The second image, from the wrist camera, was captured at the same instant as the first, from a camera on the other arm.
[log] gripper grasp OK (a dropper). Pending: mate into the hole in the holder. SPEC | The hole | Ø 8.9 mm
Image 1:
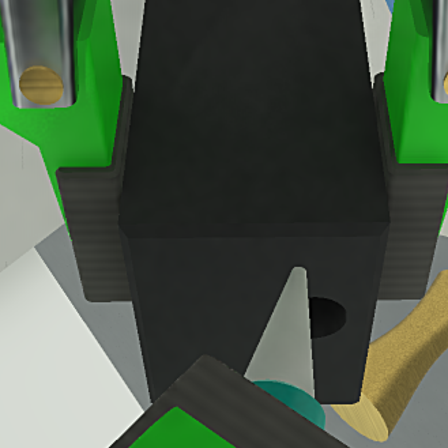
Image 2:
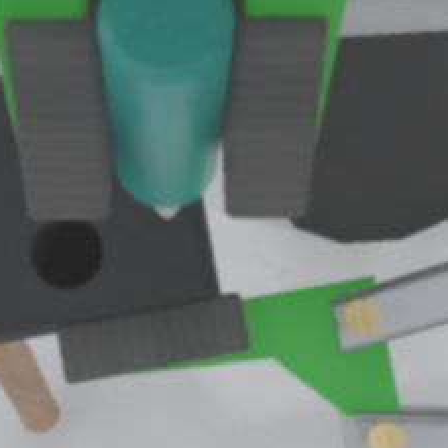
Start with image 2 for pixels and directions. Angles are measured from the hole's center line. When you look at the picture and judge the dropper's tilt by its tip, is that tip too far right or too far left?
The tip is too far left.

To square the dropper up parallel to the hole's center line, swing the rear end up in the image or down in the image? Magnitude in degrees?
down, 10 degrees

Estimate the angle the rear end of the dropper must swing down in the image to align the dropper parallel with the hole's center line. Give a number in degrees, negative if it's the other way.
10

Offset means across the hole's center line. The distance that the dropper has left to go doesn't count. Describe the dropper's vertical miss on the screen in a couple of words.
Too far up

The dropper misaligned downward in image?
No
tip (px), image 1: (299, 271)
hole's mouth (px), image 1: (313, 318)
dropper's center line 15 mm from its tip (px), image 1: (280, 371)
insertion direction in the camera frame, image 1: [0.01, -0.79, 0.61]
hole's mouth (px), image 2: (66, 252)
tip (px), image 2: (167, 211)
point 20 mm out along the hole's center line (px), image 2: (40, 242)
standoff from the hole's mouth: 3.1 mm
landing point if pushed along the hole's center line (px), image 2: (168, 213)
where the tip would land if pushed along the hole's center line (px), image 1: (298, 251)

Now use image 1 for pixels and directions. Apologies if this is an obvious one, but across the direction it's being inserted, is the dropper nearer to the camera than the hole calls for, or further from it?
nearer

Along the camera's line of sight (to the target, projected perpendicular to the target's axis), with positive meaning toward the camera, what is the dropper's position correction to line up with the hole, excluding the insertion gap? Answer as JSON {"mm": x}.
{"mm": -13.1}

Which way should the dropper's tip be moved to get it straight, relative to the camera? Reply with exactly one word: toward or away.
toward

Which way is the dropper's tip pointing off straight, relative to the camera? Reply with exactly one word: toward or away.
away
